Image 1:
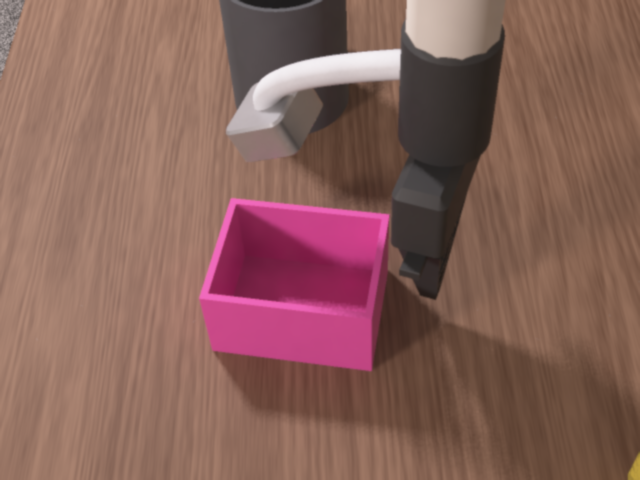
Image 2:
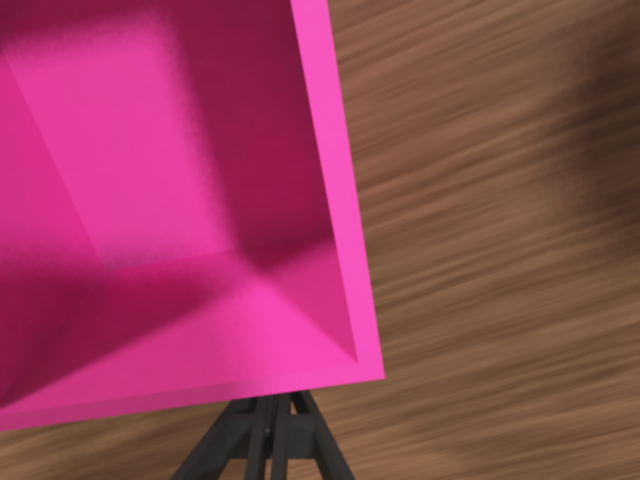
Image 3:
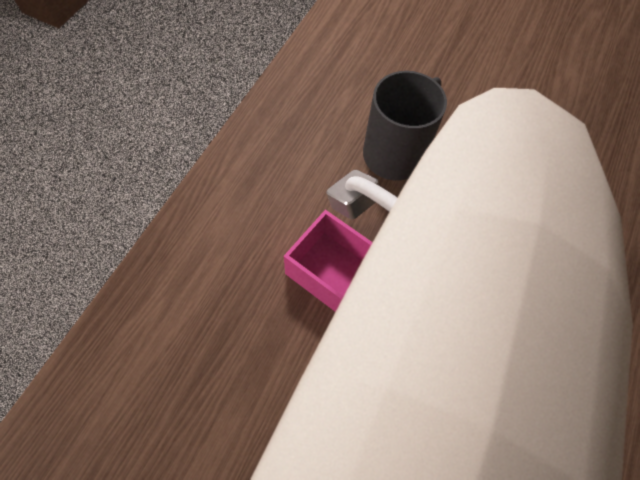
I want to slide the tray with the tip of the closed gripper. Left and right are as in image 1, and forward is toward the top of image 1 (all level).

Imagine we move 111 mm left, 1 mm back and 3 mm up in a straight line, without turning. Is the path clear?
No.
